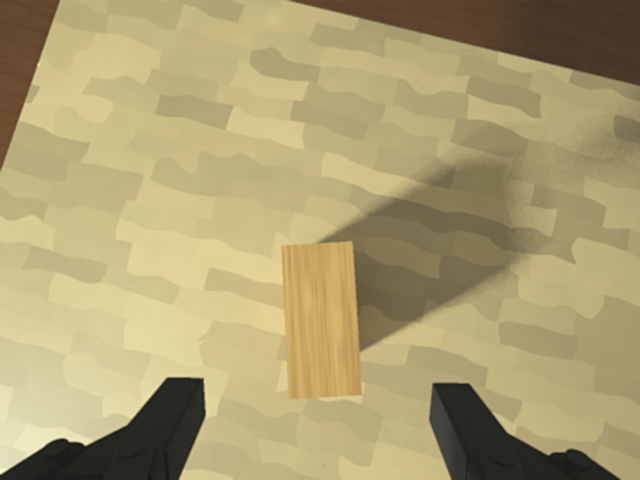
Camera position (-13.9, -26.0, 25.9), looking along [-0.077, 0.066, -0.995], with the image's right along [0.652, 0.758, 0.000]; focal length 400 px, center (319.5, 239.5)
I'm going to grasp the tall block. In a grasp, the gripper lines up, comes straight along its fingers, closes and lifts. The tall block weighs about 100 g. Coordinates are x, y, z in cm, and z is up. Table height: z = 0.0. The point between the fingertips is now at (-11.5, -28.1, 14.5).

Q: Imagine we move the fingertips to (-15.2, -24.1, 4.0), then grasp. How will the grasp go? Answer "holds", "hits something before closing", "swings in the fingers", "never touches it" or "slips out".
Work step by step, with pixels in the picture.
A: Open fingertips: (274, 238) and (387, 240)
Their height above the table: 4.0 cm
Way in: clear.
The fingers overlap it by 4.7 cm from their tips.
Width at the pads: 3.3 cm
Once gripped, the pads press on it about 5° from head-on.
Weight: about 100 g
Center of mass: (320, 311)
The pads can hold that.
Answer: holds
